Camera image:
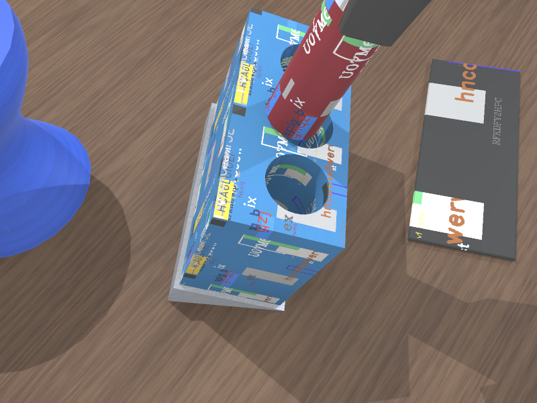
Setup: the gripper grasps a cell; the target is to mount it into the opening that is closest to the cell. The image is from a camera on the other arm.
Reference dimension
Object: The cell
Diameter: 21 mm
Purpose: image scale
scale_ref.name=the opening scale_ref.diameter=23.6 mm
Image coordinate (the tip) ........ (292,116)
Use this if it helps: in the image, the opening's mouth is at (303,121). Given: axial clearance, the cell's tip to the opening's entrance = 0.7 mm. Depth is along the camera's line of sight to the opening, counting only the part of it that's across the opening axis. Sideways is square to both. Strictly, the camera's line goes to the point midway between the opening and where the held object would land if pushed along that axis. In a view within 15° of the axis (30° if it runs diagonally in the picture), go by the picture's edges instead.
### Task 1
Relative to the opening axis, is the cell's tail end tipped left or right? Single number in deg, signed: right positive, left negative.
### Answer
2
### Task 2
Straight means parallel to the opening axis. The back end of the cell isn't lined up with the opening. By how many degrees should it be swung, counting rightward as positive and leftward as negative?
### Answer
-2°
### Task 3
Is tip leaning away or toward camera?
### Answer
toward
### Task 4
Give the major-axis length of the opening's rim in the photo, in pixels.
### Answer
64 px
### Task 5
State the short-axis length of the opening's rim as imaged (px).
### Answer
48 px
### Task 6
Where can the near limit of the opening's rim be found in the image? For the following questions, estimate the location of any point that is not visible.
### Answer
(291,142)
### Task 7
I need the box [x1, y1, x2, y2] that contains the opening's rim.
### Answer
[273, 95, 333, 148]
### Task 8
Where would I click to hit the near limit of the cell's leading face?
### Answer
(281,135)
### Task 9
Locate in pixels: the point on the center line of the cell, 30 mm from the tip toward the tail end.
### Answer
(328,60)
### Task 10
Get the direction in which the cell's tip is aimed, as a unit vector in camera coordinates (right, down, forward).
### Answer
[-0.34, 0.46, 0.82]
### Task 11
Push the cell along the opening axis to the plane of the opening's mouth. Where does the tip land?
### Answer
(291,117)
